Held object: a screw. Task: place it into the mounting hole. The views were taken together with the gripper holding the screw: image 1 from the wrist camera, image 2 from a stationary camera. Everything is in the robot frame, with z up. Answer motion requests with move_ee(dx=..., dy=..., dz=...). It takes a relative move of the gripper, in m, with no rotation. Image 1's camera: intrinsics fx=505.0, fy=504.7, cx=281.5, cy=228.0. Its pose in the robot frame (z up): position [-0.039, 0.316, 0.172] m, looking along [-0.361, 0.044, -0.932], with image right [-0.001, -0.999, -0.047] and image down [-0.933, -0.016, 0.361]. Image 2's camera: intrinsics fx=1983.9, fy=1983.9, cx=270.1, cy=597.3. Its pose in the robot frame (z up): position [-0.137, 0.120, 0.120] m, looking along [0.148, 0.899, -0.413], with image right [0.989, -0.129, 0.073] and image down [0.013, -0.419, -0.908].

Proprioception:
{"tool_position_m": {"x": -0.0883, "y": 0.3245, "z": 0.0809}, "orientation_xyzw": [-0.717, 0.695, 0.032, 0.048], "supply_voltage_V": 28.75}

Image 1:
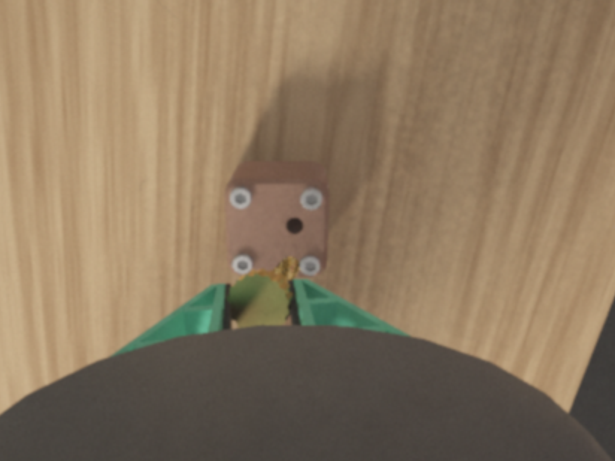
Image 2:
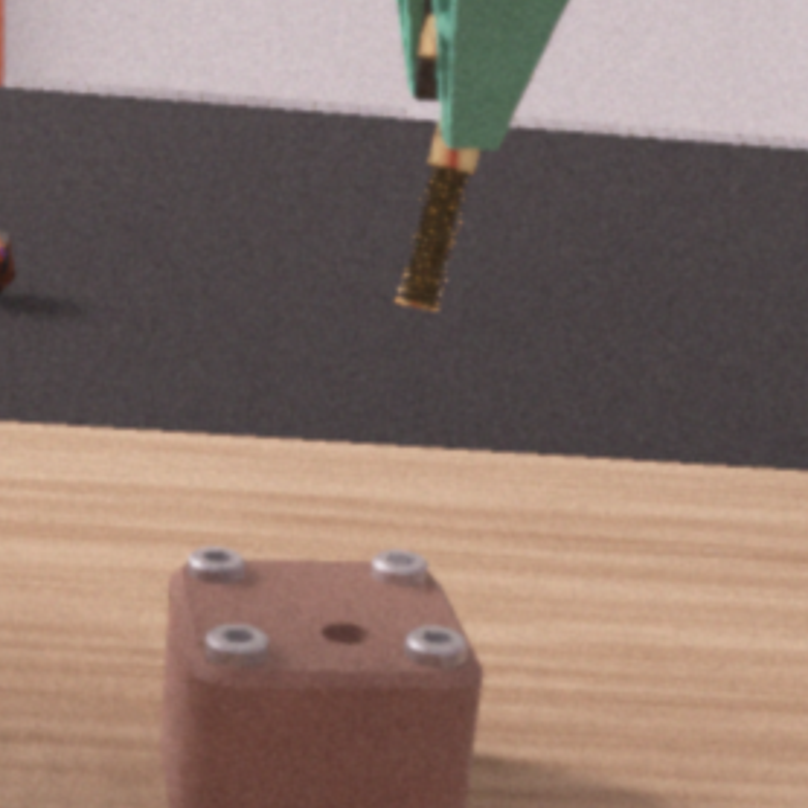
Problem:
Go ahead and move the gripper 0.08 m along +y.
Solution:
move_ee(dx=0.0000, dy=0.0800, dz=0.0000)
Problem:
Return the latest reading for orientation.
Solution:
[-0.717, 0.695, 0.032, 0.048]
